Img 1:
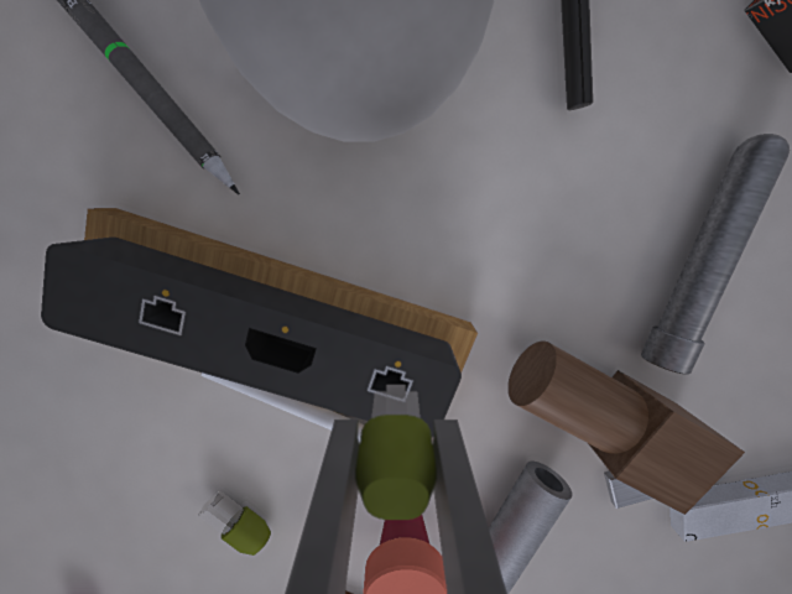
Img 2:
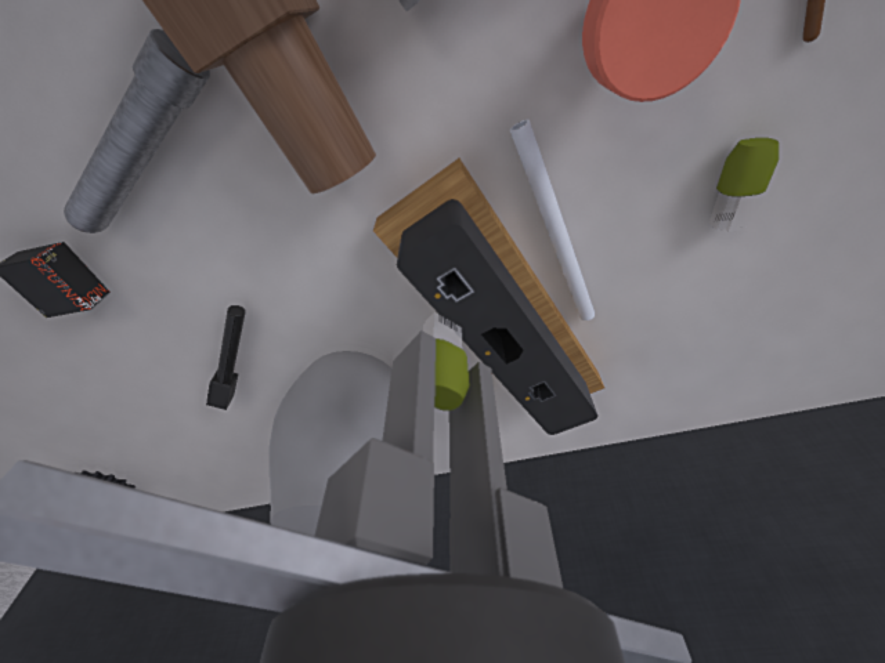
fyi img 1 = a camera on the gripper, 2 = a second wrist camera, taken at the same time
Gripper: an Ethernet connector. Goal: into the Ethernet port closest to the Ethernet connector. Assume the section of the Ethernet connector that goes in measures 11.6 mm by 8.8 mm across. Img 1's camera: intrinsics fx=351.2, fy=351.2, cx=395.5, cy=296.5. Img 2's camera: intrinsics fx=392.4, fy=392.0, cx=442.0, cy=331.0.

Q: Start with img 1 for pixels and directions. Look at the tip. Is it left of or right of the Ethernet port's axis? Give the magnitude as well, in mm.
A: Right, 2 mm

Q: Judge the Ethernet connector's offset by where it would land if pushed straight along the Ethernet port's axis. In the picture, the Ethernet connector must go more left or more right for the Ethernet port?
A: More left

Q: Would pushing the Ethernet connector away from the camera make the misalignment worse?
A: No

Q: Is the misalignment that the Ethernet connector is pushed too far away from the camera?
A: No

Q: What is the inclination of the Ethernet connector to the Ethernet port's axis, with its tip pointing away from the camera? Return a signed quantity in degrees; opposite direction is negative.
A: 0.0

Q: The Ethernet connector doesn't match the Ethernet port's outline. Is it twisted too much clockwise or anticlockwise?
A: anticlockwise

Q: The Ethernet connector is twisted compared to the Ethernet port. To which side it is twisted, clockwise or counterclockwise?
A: Counterclockwise

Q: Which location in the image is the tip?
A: (395, 402)

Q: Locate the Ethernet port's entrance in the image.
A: (390, 385)

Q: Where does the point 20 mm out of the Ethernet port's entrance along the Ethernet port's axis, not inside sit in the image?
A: (388, 421)

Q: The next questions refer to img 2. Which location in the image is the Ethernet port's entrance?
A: (455, 285)

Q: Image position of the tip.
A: (442, 325)

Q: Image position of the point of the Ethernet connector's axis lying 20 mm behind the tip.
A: (442, 366)

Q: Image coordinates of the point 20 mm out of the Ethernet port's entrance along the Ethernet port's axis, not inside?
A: (457, 317)

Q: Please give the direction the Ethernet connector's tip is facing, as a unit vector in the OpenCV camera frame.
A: [0.00, -0.65, 0.76]

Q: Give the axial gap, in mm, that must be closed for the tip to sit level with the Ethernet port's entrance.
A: 20 mm

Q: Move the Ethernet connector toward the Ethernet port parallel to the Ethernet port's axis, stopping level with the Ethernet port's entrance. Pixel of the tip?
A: (442, 292)

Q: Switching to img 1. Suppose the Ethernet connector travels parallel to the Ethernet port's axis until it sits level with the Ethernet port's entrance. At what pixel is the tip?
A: (395, 369)
